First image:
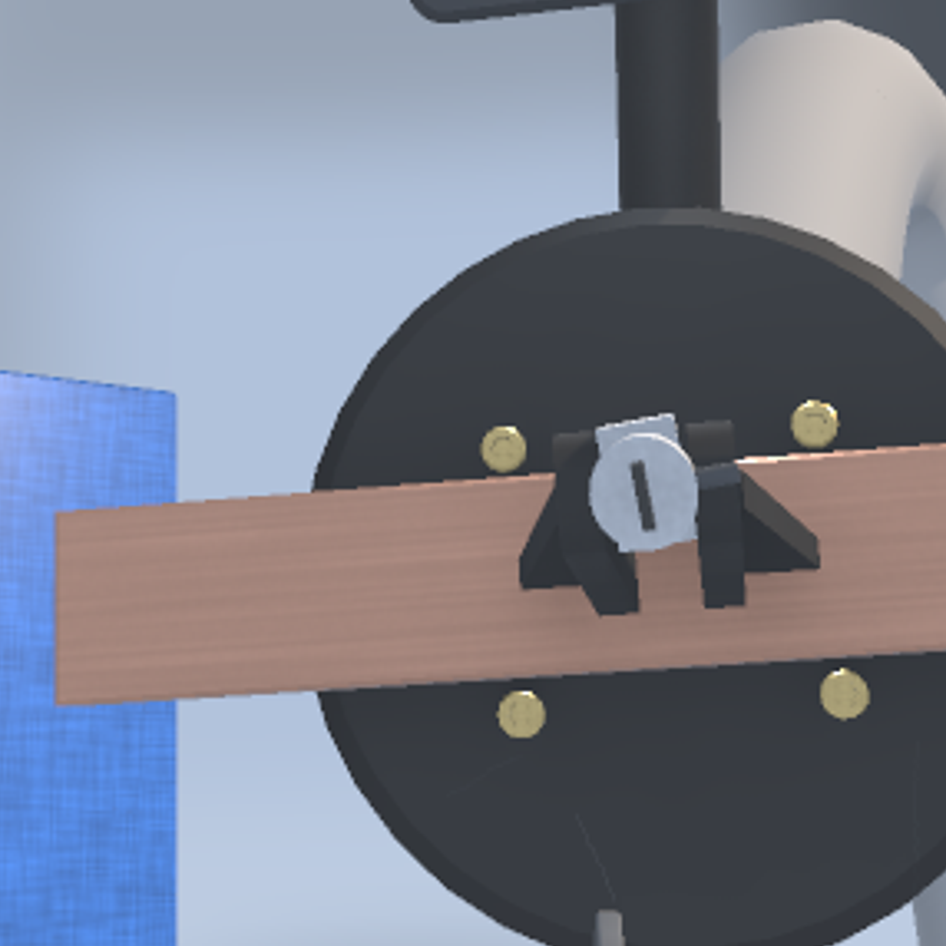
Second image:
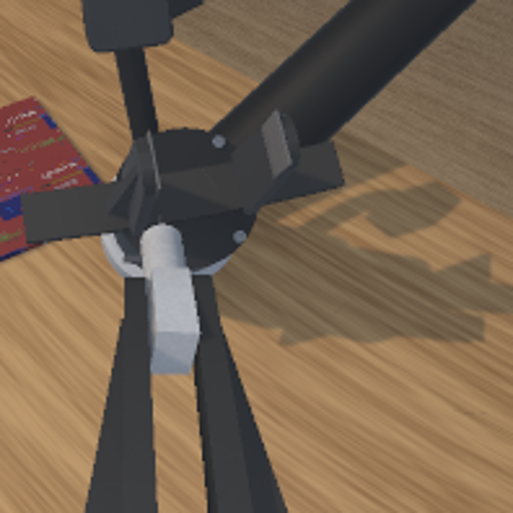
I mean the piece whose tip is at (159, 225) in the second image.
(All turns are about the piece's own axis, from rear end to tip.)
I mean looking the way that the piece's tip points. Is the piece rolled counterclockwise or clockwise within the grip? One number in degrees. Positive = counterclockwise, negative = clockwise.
-6.3
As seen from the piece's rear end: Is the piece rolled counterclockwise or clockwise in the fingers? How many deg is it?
Clockwise, 6.3°
